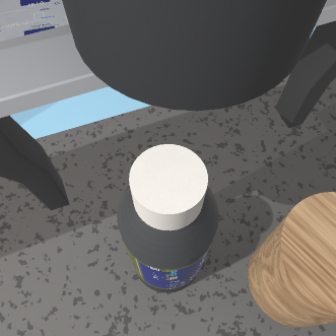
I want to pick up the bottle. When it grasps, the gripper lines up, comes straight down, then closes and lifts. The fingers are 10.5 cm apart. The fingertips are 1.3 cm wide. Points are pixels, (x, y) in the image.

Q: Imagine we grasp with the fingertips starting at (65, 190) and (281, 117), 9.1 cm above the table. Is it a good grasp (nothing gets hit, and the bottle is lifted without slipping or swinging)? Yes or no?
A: No
